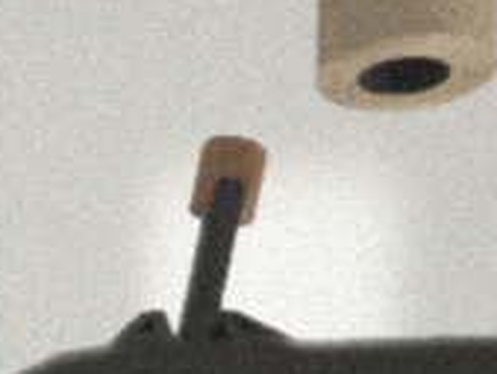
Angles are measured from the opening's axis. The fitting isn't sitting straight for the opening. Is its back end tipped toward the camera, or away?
Toward
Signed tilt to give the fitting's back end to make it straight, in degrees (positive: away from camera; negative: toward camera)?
+3°
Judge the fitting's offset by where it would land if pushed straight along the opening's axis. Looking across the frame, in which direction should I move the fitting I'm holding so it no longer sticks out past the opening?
To the right.
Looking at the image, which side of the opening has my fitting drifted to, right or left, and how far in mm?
Left, 18 mm
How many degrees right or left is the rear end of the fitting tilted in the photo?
9° left.
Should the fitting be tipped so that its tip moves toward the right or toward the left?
Its tip should move toward the left.
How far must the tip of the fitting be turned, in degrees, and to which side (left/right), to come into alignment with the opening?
9 degrees, left
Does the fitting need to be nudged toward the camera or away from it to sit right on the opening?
Toward it
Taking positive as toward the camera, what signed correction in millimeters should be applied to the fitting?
+14 mm
